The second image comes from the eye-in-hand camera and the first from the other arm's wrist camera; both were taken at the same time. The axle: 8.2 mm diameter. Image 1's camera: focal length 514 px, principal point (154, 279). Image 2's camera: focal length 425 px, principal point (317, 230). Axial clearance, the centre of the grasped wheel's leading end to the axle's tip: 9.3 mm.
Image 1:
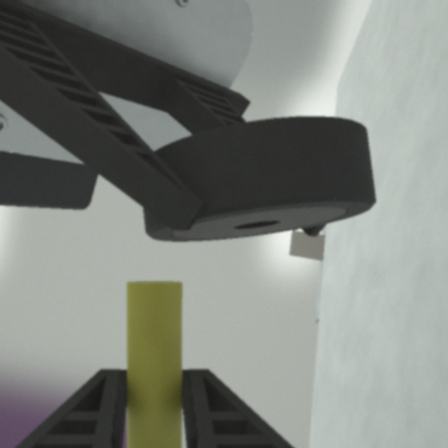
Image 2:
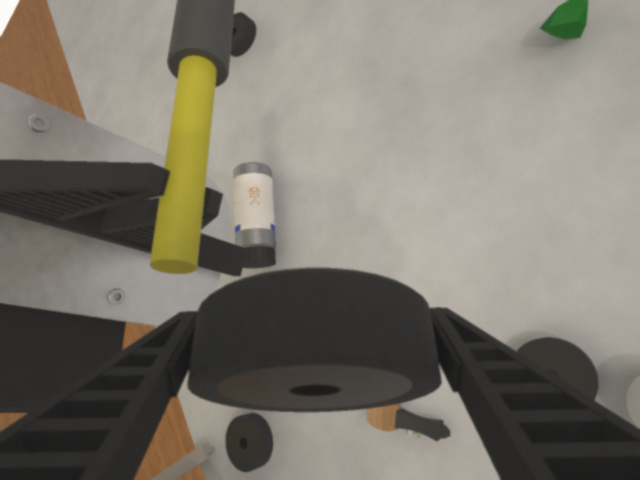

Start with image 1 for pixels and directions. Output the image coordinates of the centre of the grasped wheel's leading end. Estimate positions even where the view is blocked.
(256, 225)
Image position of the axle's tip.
(154, 282)
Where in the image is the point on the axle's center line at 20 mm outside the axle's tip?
(154, 144)
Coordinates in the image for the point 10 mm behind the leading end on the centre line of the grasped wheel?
(250, 170)
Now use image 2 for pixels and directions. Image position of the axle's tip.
(173, 267)
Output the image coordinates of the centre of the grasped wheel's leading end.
(314, 317)
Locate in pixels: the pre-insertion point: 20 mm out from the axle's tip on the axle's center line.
(159, 383)
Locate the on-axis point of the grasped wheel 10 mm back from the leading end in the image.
(314, 375)
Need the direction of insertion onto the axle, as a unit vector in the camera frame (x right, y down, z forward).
[-0.02, -0.91, 0.41]
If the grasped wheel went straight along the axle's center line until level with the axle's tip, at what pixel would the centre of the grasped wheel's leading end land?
(313, 267)
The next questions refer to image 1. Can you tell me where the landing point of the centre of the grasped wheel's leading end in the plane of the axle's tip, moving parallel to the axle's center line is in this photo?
(256, 276)
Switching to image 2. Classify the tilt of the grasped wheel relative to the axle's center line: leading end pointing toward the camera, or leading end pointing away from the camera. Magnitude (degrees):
Away, 8°
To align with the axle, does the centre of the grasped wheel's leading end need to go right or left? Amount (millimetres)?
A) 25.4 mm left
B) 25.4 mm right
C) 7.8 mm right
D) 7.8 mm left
A
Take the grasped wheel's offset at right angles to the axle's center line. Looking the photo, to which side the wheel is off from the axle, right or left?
Right
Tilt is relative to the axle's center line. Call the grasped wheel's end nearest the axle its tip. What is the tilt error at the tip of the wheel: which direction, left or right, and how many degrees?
Right, 2°
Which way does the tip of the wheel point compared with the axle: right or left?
Right
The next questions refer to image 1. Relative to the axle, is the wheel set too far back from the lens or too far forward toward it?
Too far back from the lens, 19.6 mm.
